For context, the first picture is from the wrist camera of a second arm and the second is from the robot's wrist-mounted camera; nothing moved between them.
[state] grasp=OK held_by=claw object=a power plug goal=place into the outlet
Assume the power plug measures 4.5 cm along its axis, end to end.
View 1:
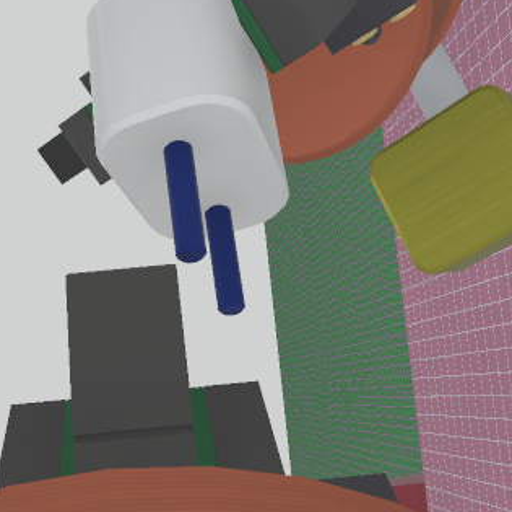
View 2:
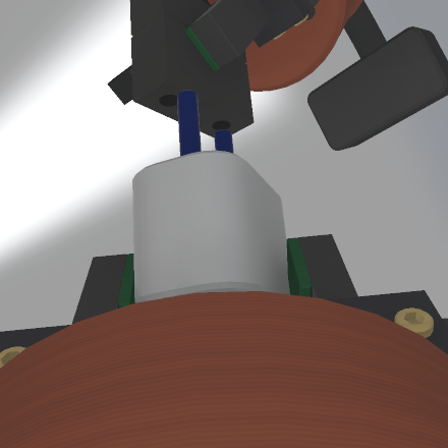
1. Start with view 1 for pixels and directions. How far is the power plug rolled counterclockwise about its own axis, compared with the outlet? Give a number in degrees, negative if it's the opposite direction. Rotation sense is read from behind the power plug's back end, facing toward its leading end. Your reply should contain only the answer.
-19

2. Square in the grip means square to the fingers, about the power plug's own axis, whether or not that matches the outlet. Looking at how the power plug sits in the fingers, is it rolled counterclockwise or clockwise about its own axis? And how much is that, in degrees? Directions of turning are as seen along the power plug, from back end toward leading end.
counterclockwise, 21 degrees

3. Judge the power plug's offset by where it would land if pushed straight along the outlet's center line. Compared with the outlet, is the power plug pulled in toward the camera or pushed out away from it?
Pushed out

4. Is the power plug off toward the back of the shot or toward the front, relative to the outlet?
Toward the back

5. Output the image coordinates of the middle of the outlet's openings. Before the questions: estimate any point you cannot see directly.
(130, 326)

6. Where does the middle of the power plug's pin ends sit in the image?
(213, 285)

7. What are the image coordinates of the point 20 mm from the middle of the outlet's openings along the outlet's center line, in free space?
(120, 200)

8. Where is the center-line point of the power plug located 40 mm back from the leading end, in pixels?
(184, 76)

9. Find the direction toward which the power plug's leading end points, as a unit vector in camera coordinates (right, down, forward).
[0.10, 0.90, -0.43]

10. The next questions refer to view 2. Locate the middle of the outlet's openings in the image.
(196, 113)

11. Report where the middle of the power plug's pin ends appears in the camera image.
(206, 114)

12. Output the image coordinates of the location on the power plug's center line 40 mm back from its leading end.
(219, 284)

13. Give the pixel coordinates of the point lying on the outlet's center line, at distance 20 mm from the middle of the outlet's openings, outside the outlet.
(201, 182)

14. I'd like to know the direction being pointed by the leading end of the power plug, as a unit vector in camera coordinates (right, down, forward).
[-0.08, -0.93, 0.36]

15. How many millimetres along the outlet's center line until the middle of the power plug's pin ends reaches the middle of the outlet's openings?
10 mm

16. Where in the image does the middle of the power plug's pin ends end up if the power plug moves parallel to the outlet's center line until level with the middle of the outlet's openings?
(203, 77)

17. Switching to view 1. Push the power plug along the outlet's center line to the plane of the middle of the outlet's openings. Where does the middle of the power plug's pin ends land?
(221, 348)
